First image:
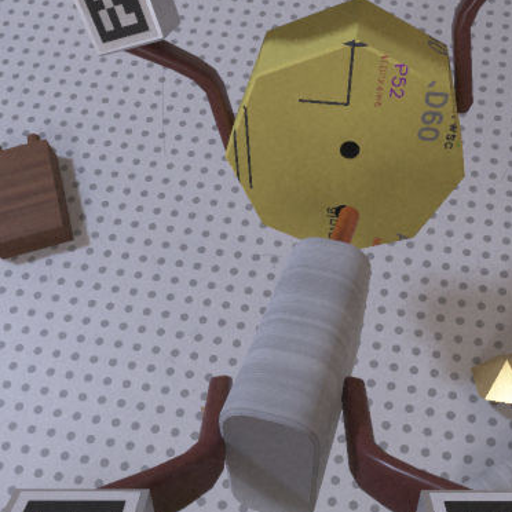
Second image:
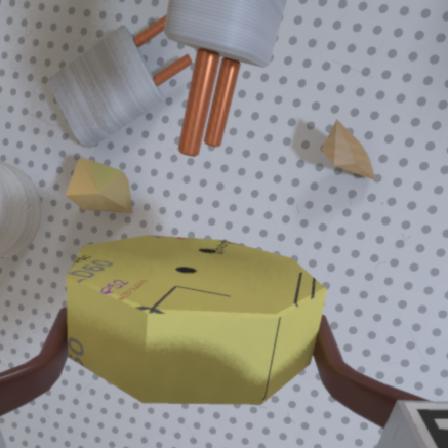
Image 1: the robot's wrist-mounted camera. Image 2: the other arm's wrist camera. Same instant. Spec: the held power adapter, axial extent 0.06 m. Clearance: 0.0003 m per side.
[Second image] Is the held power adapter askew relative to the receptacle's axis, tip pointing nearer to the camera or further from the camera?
further
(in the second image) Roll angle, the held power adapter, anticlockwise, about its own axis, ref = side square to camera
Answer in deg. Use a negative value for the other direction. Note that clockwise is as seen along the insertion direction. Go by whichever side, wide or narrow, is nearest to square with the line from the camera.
-14
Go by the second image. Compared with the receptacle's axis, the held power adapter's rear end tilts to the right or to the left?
right
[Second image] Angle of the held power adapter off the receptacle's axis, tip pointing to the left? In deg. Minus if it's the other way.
8
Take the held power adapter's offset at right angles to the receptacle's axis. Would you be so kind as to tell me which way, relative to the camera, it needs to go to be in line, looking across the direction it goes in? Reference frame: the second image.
Away from the camera
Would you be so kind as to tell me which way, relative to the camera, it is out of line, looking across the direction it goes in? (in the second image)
Toward the camera
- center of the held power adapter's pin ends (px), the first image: (346, 249)
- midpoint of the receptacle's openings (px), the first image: (346, 183)
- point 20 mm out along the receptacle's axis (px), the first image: (341, 237)
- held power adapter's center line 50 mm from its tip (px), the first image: (285, 425)
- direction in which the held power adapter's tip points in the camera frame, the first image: [0.25, -0.76, 0.60]
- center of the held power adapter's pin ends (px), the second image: (200, 149)
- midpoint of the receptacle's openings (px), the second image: (197, 259)
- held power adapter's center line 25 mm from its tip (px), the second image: (230, 13)
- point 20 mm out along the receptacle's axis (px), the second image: (206, 174)
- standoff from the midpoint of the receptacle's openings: 25 mm
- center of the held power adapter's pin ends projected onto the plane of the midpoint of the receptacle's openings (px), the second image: (190, 260)
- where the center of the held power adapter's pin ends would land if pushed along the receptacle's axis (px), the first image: (352, 178)
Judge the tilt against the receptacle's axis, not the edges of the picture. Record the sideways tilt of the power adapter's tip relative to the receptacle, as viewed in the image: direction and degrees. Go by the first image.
Right, 9°
